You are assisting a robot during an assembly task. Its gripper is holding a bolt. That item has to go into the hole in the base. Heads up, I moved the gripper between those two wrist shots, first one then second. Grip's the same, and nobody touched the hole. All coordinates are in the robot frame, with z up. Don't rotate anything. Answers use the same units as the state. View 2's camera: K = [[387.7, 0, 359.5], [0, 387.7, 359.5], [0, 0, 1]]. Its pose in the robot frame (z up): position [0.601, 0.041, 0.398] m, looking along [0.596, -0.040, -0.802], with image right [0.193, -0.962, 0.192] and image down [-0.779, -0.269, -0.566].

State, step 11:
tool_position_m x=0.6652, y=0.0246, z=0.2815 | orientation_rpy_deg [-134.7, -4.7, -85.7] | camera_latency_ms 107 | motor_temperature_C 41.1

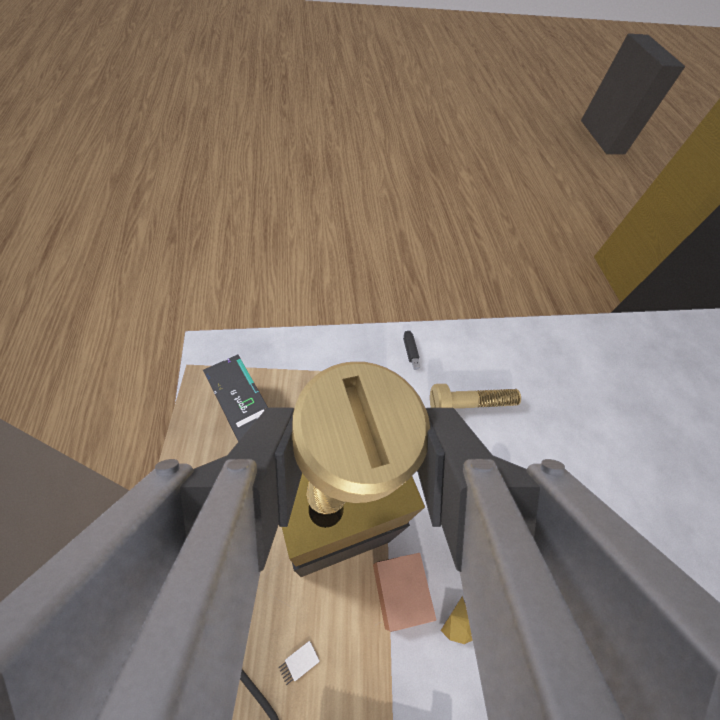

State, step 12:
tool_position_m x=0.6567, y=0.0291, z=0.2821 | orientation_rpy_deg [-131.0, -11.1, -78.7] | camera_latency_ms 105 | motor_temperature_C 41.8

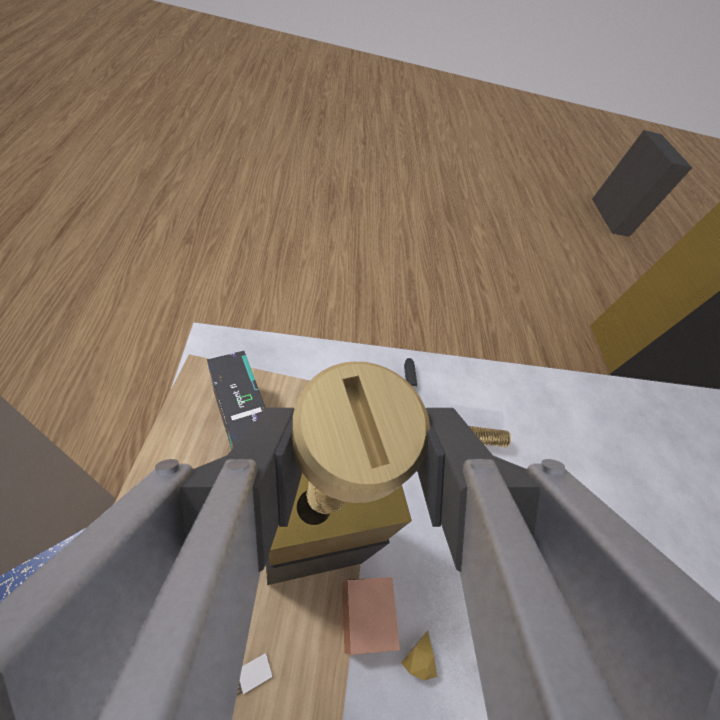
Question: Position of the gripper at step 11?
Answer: x=0.6652, y=0.0246, z=0.2815
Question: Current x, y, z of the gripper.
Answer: x=0.6567, y=0.0291, z=0.2821
